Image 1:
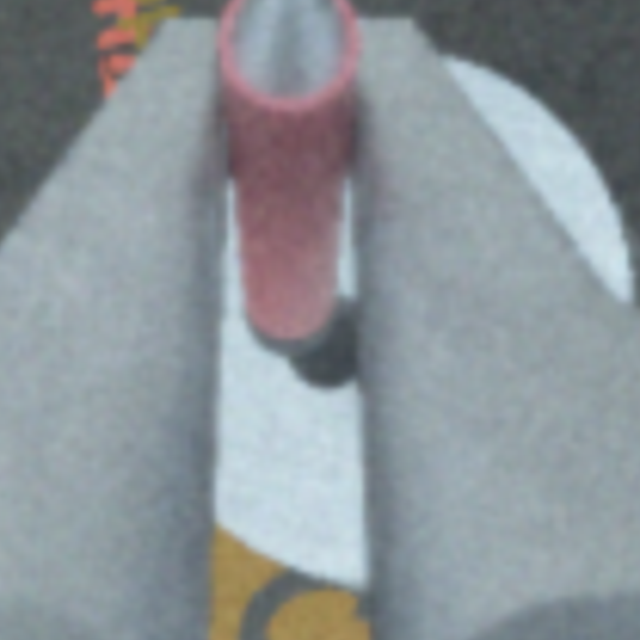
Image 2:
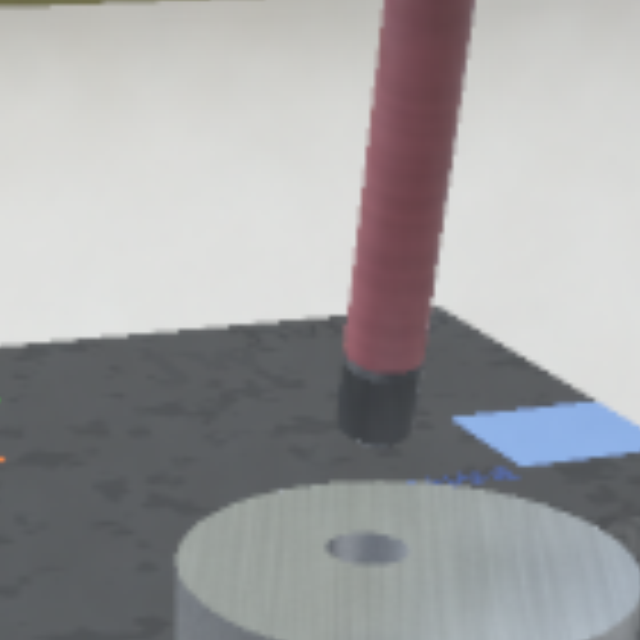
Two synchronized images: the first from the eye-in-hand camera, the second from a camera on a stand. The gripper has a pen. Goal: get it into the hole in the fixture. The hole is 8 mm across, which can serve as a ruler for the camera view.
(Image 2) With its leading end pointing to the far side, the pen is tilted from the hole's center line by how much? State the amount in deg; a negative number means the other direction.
16
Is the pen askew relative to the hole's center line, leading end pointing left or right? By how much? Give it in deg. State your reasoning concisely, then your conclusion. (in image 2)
Leading end at (373, 430)
30 mm back along its center line: (412, 135)
If it were straight, that would be at (390, 100)
The difference has a component of 23.3 px right
At about 11.81 px/mm, that's 23.3 / 11.81 = 2.0 mm
Its back end leans asin(2.0 / 30) = 4° that way, so its leading end points left
So: left, 4 deg
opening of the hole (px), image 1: (328, 340)
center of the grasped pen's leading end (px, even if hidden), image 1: (289, 312)
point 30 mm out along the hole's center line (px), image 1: (221, 262)
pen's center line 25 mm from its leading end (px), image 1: (289, 242)
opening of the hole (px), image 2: (367, 548)
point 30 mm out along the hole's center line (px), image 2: (383, 234)
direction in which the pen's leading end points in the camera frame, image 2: [-0.12, 0.74, 0.66]
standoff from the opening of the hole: 11.7 mm
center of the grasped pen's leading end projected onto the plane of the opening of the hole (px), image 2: (368, 548)
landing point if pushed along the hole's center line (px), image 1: (327, 339)
